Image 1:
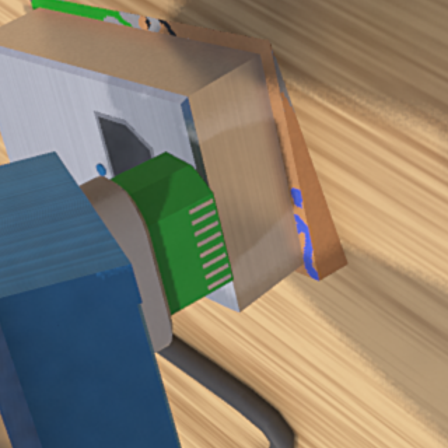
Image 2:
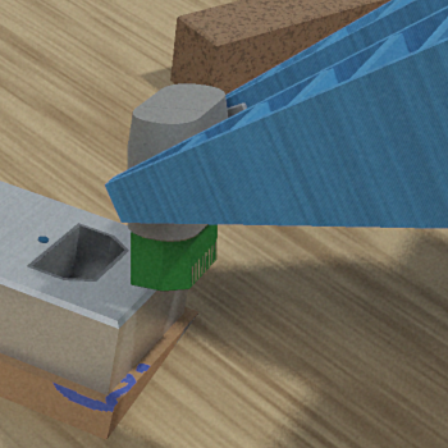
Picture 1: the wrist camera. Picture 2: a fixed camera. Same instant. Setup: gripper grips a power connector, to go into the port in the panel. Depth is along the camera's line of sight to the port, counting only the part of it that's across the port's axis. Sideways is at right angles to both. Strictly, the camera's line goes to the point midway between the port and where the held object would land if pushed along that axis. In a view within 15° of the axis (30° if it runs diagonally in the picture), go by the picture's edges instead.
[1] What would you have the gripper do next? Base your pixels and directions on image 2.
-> Swing the power connector's tail end 8 degrees right and 4 degrees towards the camera, pivoting on its tip. Move the power connector 17.0 mm left and 5.7 mm away from the camera. Then slide it straight in.
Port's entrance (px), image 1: (136, 182)
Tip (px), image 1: (203, 223)
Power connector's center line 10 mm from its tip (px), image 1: (138, 258)
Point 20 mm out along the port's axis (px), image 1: (24, 252)
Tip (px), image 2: (177, 269)
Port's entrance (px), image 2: (82, 254)
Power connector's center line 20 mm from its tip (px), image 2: (178, 164)
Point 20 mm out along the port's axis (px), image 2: (98, 155)
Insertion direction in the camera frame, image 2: [-0.14, 0.90, 0.40]
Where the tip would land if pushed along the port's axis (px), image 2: (174, 286)
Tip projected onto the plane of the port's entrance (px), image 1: (221, 210)
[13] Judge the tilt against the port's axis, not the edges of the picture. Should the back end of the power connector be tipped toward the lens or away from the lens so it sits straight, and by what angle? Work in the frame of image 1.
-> Toward the lens, 7°
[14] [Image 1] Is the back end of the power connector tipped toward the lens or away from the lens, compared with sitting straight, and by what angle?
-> Away from the lens, 7°
